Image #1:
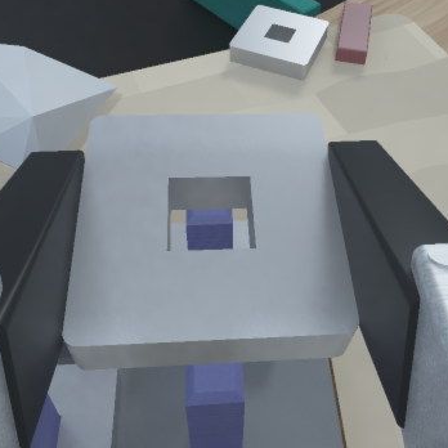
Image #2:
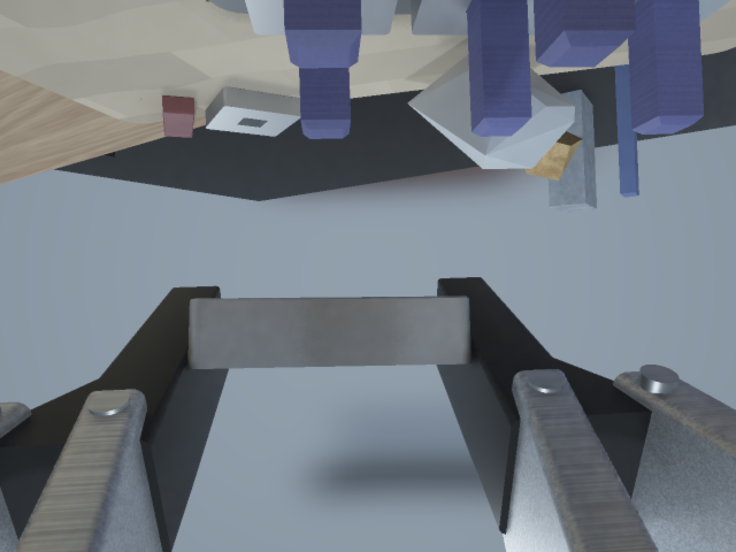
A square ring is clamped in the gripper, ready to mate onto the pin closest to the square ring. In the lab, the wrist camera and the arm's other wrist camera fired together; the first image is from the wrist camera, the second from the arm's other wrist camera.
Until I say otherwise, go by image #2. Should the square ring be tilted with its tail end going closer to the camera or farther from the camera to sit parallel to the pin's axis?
farther
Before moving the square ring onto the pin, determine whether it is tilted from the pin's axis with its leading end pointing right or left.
right
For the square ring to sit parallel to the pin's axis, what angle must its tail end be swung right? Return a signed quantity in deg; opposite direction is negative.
2
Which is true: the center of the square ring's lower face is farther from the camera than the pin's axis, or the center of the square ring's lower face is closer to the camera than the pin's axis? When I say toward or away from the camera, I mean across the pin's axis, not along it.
farther
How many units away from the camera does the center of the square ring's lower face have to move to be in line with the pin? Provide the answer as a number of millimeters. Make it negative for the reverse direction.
-3
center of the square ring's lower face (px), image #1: (210, 242)
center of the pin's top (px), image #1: (214, 371)
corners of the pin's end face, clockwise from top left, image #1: (193, 352), (233, 350), (235, 390), (193, 393)
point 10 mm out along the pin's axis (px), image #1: (213, 351)
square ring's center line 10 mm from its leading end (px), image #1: (210, 212)
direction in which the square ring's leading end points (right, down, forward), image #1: [-0.06, 0.63, 0.77]
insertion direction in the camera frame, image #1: [-0.03, 0.71, 0.71]
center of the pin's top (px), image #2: (324, 57)
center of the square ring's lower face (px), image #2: (332, 306)
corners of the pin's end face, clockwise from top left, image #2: (297, 46), (350, 46), (348, 68), (300, 68)
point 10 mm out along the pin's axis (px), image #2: (325, 111)
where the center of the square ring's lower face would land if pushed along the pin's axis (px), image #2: (323, 64)
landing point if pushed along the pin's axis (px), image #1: (214, 358)
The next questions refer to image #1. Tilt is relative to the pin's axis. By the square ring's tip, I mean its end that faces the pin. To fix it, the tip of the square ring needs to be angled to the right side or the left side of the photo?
It needs to be angled to the right side.
